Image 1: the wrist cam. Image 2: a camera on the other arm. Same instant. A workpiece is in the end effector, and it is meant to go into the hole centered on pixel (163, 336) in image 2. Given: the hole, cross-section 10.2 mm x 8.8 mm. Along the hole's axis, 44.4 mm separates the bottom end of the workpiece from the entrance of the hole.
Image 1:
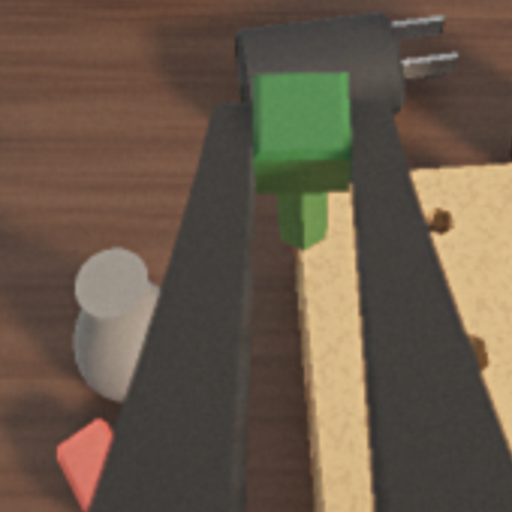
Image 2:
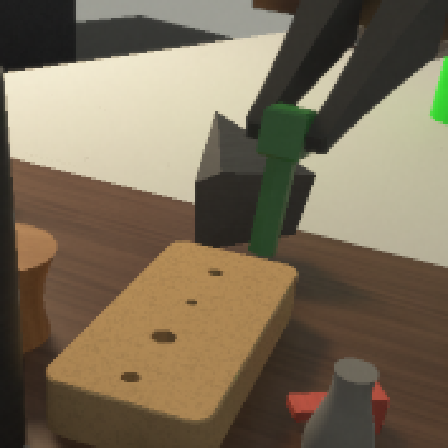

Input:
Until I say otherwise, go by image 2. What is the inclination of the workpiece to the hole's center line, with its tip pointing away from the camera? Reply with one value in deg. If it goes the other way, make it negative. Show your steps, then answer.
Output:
If it were straight, the workpiece would be seen about 66° from end-on
It's seen about 73° from end-on
Its back end leans 73 - 66 = 7° away from the camera, so its tip points towards the camera
Answer: -7
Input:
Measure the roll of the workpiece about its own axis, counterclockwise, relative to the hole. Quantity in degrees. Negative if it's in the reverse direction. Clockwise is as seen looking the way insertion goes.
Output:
-4
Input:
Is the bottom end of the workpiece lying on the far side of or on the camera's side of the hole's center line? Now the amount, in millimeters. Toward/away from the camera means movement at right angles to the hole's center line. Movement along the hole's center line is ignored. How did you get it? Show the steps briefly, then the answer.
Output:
Image 2: tip at (262, 252), hole at (163, 336)
Image 1: tip at (303, 225), hole at (465, 354)
Let g be the gap along the axis, d the offset away from image 2's camera, and s the offset to the right in image 2
s ≈ 29.4 mm
In image 2 it looks 28.4 mm out along the axis: 0.86 g + 0.52 d - 0.03 s = 28.4
In image 1 it looks 6.9 mm out along the axis: 0.38 g - 0.62 d - 0.69 s = 6.9
Solving: g = 44.2 mm, d = -16.8 mm
Answer: Camera's side, 16.8 mm
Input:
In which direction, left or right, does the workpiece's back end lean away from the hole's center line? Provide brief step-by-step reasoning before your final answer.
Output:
Tip at (262, 252)
30 mm back along its center line: (283, 153)
If it were straight, that would be at (276, 156)
The difference has a component of 6.9 px right
At about 3.48 px/mm, that's 6.9 / 3.48 = 2.0 mm
Its back end leans asin(2.0 / 30) = 4° that way, so its tip points left
Answer: Right
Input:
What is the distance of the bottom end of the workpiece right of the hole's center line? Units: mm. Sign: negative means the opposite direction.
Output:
+29.4
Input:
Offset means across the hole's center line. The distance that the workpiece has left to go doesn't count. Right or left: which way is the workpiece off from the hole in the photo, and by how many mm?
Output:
Right, 29.4 mm
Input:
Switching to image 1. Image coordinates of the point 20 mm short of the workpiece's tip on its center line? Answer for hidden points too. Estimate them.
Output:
(302, 179)
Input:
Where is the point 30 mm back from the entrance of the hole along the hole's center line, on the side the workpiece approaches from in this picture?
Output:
(490, 291)
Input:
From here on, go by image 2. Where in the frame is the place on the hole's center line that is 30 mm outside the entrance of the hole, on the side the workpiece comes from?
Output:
(169, 261)
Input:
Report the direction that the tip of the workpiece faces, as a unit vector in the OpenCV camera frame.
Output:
[-0.15, 0.87, 0.48]
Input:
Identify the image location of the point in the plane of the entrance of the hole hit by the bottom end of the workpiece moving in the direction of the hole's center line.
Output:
(243, 371)
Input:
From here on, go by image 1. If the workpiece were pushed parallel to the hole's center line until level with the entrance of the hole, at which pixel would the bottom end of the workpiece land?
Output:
(300, 327)
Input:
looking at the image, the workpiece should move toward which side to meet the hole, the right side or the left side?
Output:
the right side
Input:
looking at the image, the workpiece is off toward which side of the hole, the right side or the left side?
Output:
the left side
